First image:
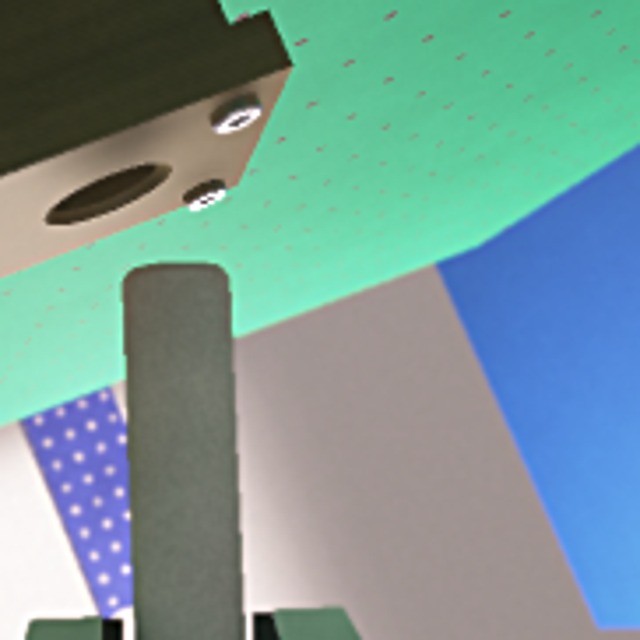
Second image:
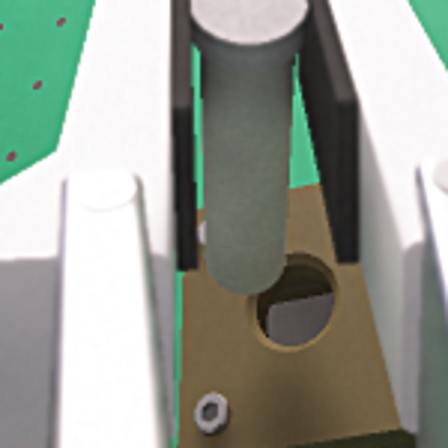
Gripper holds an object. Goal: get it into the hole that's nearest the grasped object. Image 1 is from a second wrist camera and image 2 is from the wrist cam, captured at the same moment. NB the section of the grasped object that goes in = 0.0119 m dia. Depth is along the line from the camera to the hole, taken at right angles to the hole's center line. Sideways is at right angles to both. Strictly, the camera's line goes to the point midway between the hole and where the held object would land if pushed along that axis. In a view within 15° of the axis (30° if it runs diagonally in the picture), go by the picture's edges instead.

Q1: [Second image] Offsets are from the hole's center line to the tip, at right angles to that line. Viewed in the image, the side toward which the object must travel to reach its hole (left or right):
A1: Right
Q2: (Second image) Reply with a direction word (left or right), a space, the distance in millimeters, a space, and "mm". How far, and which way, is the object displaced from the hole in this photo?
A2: left 2.4 mm
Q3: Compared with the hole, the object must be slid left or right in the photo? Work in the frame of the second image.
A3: Right
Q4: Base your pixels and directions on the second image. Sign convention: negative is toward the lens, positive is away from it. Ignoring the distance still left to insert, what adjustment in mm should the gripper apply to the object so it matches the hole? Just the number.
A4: -3.5
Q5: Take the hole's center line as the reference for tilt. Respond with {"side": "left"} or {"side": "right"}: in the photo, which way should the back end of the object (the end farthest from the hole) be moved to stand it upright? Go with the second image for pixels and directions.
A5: {"side": "left"}
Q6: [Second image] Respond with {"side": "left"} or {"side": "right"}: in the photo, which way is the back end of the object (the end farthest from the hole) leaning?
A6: {"side": "right"}
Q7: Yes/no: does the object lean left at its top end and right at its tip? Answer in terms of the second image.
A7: no
